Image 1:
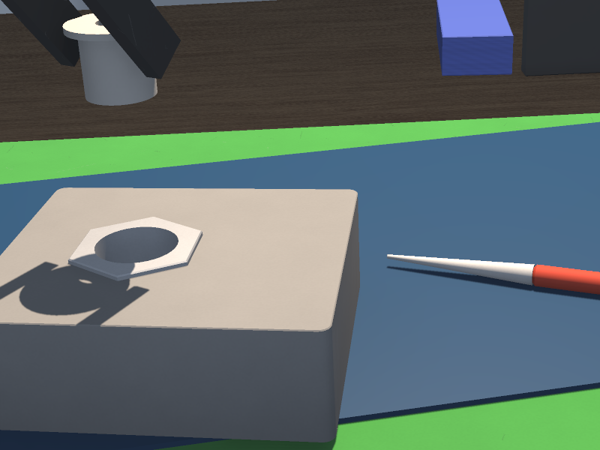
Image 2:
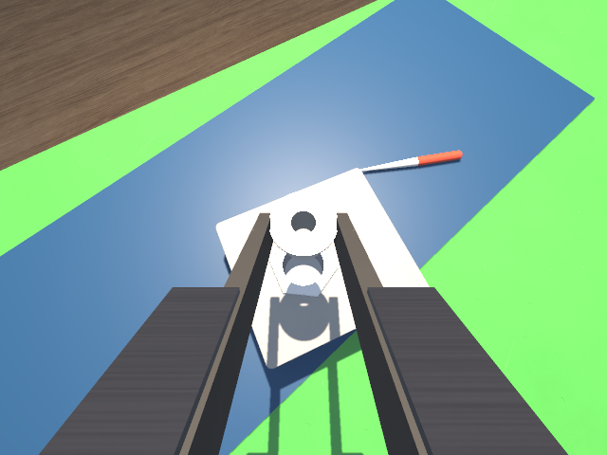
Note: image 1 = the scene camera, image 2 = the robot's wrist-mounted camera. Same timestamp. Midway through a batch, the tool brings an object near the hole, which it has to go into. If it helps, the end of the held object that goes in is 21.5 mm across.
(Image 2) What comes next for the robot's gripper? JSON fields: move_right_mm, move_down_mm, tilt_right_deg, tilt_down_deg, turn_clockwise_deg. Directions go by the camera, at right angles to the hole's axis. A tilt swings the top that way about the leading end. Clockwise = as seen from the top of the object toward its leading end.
{"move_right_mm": 0.0, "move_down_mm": 1.6, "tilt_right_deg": 0, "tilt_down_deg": 0, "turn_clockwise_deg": 0}
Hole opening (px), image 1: (136, 244)
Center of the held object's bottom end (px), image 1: (121, 94)
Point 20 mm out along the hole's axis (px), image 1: (129, 186)
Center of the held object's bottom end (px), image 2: (303, 238)
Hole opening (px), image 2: (303, 264)
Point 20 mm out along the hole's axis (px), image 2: (303, 256)
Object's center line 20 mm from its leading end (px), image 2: (303, 224)
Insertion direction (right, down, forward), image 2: [0.00, 0.34, 0.94]
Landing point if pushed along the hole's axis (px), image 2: (303, 262)
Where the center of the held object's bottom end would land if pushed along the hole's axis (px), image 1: (139, 242)
